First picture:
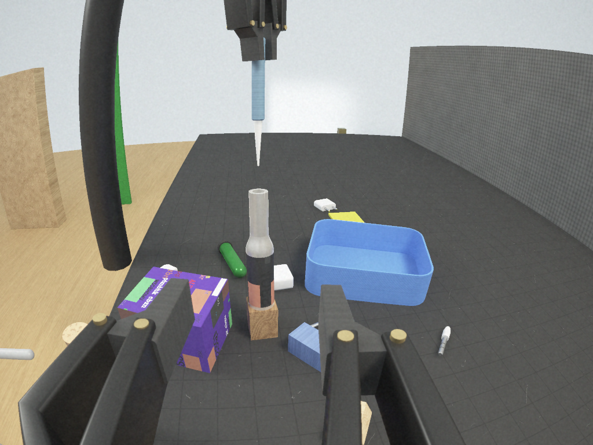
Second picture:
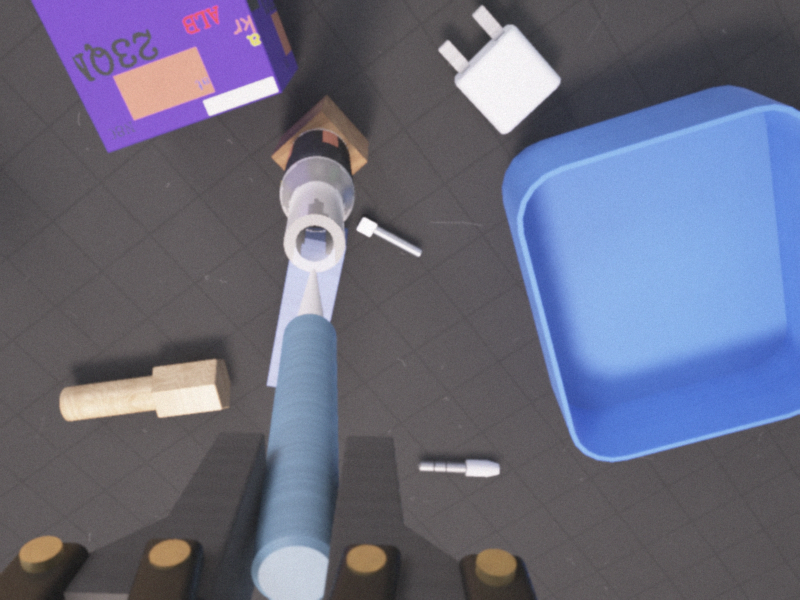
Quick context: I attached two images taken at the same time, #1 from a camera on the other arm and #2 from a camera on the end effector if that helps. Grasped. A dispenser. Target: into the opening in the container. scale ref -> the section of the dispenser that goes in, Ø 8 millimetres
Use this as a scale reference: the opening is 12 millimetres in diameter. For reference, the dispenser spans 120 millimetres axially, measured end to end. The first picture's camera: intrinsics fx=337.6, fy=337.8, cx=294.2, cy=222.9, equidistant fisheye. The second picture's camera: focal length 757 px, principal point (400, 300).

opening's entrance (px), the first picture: (258, 191)
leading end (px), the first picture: (258, 165)
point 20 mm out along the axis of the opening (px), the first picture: (258, 170)
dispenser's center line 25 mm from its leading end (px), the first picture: (258, 139)
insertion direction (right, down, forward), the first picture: [-0.02, 0.93, 0.36]
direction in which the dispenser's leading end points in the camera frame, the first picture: [-0.02, 0.93, 0.37]
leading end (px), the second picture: (313, 271)
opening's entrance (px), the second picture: (314, 243)
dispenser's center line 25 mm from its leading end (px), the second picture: (311, 305)
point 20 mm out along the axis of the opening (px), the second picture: (313, 265)
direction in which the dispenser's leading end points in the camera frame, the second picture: [-0.09, -0.38, 0.92]
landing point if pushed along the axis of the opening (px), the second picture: (315, 243)
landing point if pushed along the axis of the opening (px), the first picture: (258, 191)

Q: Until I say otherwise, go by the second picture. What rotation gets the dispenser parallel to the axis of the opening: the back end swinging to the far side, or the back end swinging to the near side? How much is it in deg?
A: 0°
